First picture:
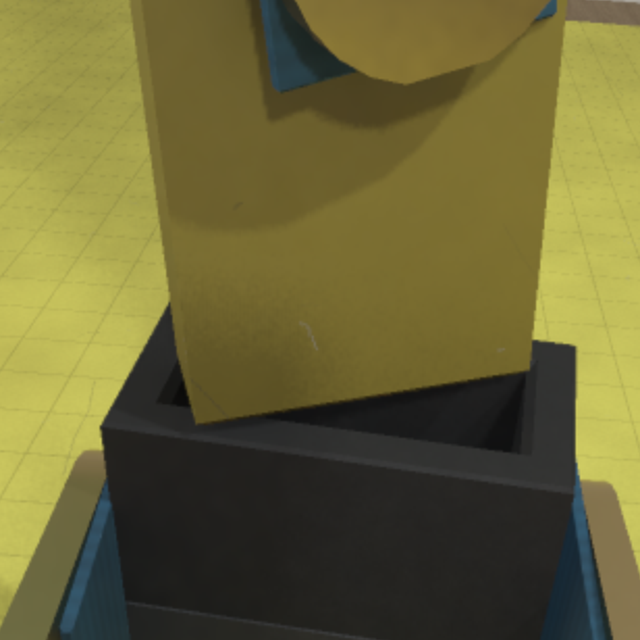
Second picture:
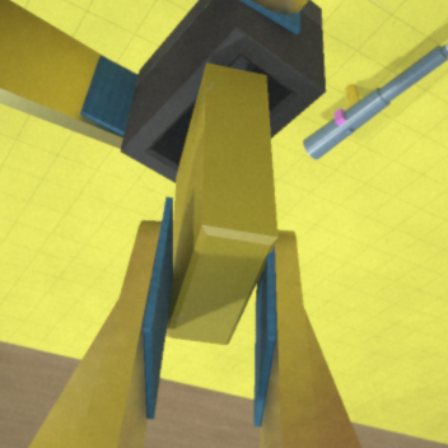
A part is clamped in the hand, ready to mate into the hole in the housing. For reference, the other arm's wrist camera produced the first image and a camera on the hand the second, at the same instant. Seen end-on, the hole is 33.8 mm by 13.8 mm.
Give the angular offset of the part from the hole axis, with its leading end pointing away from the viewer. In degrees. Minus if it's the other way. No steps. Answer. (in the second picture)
2
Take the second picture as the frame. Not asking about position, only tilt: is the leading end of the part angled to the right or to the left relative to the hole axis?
left
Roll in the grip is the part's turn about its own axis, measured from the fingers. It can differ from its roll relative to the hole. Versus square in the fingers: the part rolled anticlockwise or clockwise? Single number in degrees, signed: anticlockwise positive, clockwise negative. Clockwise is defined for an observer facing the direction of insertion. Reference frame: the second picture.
-11
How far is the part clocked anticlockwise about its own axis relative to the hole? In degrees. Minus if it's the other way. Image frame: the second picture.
24
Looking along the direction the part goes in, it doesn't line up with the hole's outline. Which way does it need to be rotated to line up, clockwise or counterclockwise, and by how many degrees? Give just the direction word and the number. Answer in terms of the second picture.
clockwise 24
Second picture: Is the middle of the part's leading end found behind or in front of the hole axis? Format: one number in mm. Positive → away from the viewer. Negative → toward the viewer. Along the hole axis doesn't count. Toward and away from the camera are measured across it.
-0.3
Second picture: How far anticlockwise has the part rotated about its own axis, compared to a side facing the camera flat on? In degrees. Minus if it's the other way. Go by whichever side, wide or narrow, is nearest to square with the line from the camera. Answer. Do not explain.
-13
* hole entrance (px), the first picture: [355, 380]
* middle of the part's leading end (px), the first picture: [351, 369]
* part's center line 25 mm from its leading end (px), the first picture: [346, 118]
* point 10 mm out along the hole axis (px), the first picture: [360, 293]
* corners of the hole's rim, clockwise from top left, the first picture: [207, 320], [527, 363], [521, 447], [168, 398]
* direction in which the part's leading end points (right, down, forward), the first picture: [0.00, 0.78, 0.62]
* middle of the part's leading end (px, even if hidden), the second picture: [217, 127]
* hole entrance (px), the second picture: [217, 124]
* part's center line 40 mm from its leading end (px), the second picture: [217, 269]
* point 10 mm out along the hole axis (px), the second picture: [213, 156]
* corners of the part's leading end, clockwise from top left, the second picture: [210, 65], [260, 75], [224, 180], [181, 172]
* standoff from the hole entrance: 1.2 mm
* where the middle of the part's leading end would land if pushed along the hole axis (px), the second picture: [218, 123]
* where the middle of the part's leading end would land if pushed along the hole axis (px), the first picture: [350, 379]
